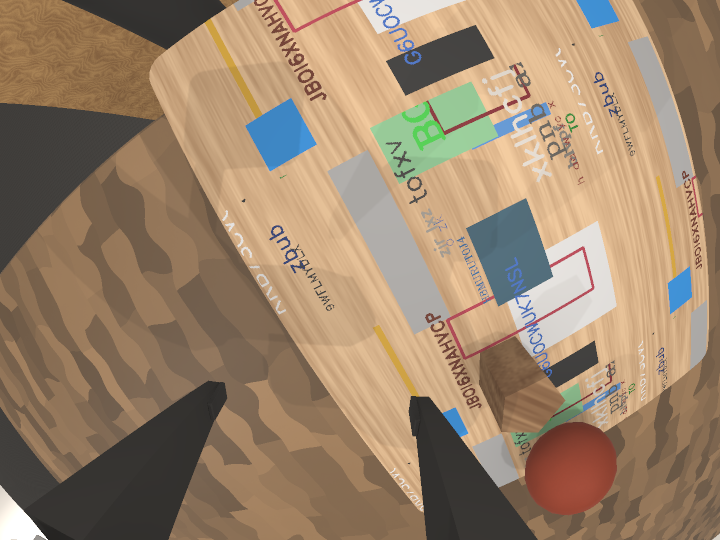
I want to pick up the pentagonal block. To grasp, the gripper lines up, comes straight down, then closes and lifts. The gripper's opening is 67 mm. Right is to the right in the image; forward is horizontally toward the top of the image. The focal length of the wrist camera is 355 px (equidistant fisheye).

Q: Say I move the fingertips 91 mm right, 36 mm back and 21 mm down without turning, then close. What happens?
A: It's held firmly, and lifts cleanly.

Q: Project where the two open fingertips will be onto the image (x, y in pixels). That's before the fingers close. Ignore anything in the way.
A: [452, 429] and [572, 419]

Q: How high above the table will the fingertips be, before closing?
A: 35 mm

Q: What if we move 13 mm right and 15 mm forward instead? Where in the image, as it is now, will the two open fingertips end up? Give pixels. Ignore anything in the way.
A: [253, 356] and [450, 366]

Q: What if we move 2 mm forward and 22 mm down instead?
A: [243, 357] and [404, 367]

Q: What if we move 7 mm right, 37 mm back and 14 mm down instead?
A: [265, 438] and [414, 447]

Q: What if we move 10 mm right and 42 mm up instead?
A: [211, 477] and [459, 493]

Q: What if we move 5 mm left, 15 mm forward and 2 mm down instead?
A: [208, 351] and [397, 365]

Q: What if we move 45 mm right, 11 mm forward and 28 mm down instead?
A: [351, 334] and [506, 338]
